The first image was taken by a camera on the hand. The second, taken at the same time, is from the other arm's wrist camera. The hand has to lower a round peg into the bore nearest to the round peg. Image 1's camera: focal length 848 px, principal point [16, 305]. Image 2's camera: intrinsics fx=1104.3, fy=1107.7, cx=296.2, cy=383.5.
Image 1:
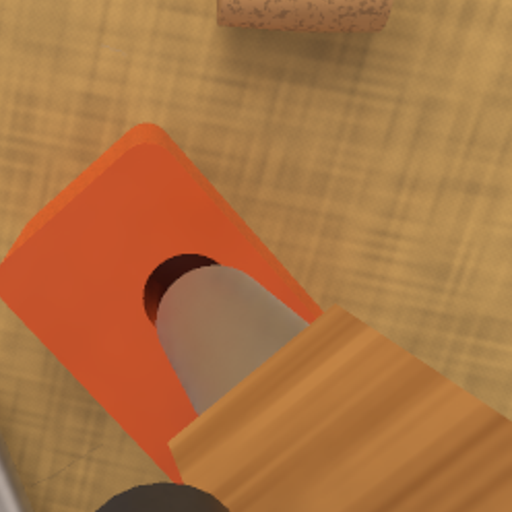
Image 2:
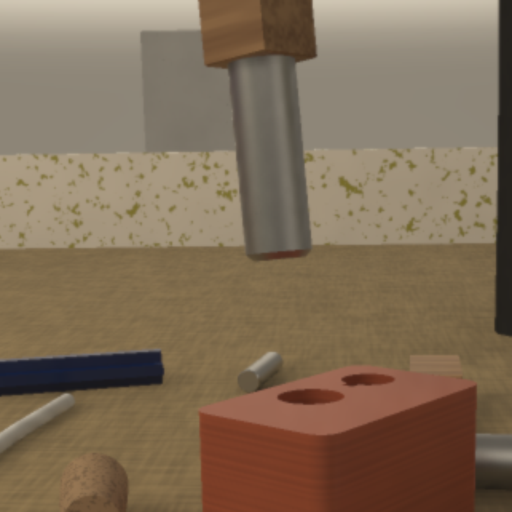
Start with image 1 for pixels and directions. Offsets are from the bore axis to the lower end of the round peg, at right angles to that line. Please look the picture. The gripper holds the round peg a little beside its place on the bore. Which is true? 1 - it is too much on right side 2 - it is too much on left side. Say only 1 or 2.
1
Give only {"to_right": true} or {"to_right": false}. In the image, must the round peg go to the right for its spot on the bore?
{"to_right": false}
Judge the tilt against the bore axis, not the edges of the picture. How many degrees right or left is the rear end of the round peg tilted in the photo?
8° right.
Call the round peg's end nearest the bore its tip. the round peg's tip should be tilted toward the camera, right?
yes
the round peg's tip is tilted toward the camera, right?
no
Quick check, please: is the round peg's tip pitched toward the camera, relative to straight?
No
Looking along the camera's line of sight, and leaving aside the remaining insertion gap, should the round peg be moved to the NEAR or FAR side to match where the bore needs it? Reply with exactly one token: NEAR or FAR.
FAR
